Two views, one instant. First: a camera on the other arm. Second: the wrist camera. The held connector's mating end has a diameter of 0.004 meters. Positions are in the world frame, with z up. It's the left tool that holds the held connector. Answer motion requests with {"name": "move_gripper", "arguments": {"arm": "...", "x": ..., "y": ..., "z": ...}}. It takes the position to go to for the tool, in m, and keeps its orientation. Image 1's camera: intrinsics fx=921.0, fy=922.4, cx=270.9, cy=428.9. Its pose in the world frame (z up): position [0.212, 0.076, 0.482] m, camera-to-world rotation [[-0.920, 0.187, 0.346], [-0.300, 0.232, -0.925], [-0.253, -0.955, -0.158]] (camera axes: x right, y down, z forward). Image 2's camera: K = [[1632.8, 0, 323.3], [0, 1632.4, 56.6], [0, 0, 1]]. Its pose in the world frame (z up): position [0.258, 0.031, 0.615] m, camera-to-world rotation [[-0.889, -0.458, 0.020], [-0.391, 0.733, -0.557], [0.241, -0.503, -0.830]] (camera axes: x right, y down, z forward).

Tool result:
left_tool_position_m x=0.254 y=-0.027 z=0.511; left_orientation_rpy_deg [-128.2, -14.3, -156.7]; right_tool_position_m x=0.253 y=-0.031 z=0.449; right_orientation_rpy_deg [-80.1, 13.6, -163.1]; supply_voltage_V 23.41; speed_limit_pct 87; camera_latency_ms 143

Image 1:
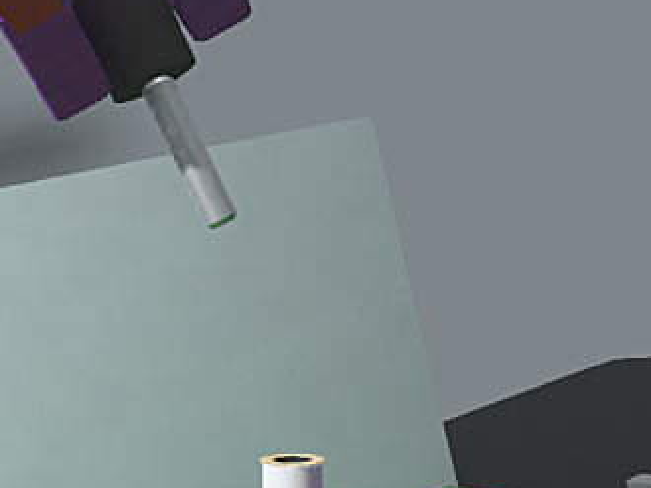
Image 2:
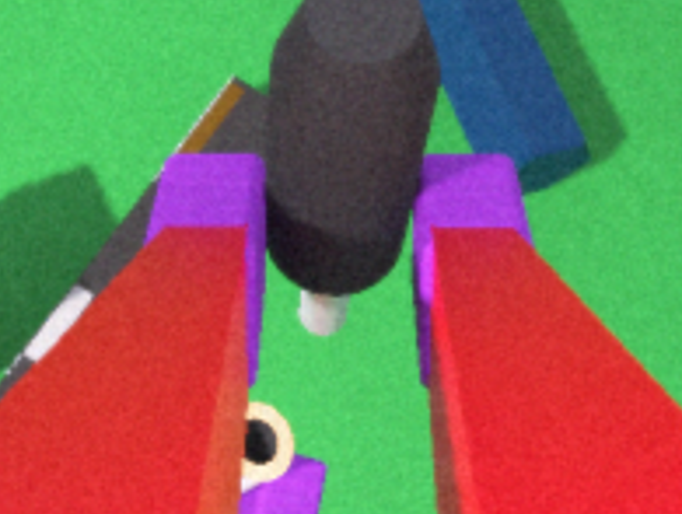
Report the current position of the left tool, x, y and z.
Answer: x=0.254 y=-0.027 z=0.511

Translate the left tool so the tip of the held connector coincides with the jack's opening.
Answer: {"name": "move_gripper", "arguments": {"arm": "left", "x": 0.253, "y": -0.026, "z": 0.481}}

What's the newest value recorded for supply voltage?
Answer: 23.41 V

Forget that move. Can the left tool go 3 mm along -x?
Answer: {"name": "move_gripper", "arguments": {"arm": "left", "x": 0.251, "y": -0.027, "z": 0.511}}
